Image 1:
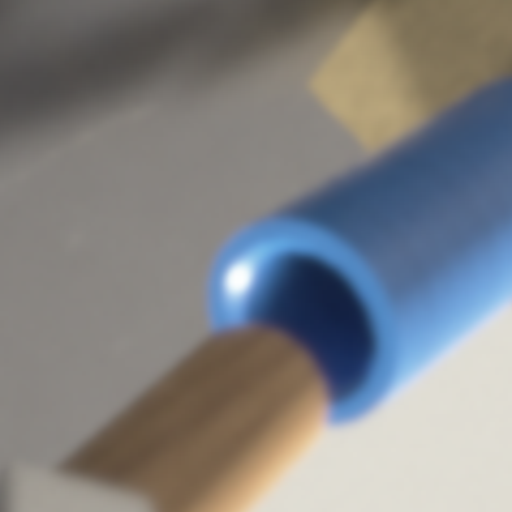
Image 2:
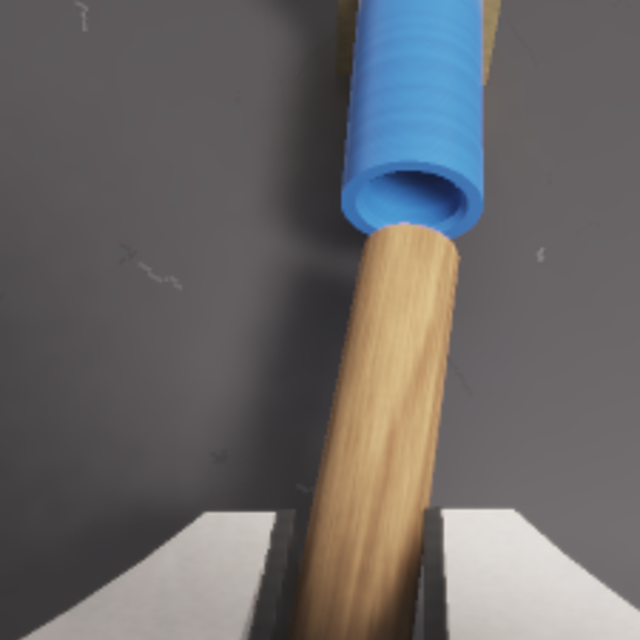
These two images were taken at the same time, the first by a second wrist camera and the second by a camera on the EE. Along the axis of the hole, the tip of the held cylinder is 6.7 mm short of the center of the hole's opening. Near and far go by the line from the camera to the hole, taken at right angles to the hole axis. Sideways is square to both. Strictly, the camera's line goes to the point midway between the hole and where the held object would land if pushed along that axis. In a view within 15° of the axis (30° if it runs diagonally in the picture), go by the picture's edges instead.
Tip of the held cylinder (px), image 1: (257, 393)
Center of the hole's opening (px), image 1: (300, 324)
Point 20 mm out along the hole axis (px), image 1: (89, 471)
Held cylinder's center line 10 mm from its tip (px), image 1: (173, 473)
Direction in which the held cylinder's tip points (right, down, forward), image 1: [0.43, -0.34, 0.84]
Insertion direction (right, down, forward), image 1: [0.54, -0.33, 0.77]
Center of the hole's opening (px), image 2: (412, 204)
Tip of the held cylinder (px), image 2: (411, 255)
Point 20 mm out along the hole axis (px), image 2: (403, 405)
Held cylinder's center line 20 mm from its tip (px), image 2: (378, 462)
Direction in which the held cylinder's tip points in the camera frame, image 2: [0.11, -0.70, 0.70]
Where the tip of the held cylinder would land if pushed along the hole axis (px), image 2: (413, 193)
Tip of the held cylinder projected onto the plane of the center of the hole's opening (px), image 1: (321, 347)

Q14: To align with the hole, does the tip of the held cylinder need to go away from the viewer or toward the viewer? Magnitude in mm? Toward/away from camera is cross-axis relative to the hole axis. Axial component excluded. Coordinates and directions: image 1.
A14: 0.3 mm away

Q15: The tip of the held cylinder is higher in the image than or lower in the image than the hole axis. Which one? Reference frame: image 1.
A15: Lower

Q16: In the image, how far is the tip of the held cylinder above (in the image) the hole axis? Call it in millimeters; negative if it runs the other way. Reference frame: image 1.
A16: -1.7

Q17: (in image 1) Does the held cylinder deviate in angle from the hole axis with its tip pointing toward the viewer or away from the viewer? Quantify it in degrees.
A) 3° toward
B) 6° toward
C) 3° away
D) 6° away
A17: D

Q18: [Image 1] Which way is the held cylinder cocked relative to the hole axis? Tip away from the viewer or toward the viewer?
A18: Away

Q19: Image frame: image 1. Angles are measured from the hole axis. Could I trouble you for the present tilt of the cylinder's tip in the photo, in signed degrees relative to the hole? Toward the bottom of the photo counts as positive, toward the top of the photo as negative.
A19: -5°

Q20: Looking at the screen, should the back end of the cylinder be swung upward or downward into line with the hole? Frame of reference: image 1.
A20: upward

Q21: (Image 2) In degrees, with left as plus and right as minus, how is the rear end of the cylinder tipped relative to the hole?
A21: +5°

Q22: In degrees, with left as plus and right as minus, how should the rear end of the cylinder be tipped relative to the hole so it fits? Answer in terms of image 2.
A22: -5°
